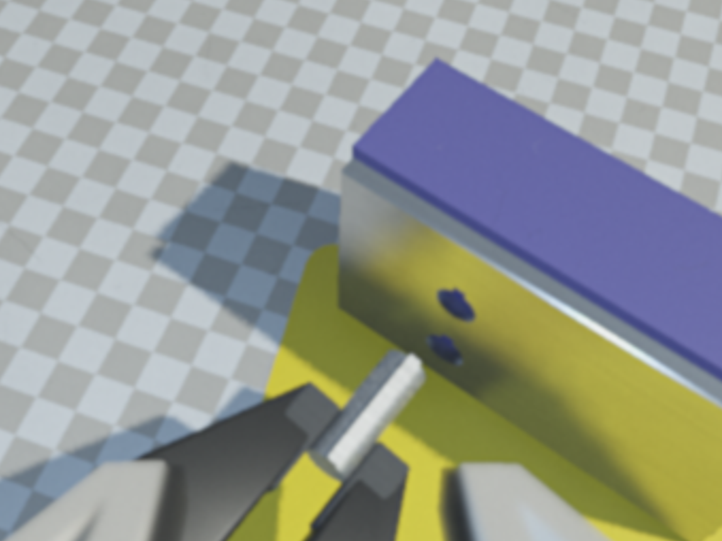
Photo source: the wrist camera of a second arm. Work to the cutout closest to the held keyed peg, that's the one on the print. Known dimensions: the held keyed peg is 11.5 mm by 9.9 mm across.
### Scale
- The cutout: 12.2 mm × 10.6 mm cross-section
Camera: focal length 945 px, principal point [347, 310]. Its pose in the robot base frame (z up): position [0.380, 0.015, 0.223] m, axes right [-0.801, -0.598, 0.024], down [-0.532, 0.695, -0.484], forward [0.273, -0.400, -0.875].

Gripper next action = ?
Roll the held keyed peg 17 degrees counterclockwise, as seen from its rear end. Move the held keyed peg 1 mm away from the camera. Then slide it straight in.

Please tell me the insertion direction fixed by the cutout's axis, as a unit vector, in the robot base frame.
[0.00, -1.00, 0.00]

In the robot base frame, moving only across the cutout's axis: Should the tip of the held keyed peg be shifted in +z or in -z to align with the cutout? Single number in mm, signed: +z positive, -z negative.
-1

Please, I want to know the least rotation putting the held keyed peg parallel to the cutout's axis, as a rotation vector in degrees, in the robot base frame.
[0, 0, 0]

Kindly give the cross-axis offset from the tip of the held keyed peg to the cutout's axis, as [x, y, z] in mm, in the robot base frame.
[0.0, 0.0, -1.1]

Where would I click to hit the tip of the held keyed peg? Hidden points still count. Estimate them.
[406, 366]

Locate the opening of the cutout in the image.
[455, 305]

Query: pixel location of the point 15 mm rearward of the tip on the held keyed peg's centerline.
[364, 417]

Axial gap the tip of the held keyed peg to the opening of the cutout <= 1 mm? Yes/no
No

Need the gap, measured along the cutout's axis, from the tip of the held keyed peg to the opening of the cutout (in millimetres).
20

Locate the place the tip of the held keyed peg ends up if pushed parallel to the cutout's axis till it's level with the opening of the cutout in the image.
[456, 303]

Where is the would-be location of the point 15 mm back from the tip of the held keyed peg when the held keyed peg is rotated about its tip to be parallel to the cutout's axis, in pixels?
[364, 417]
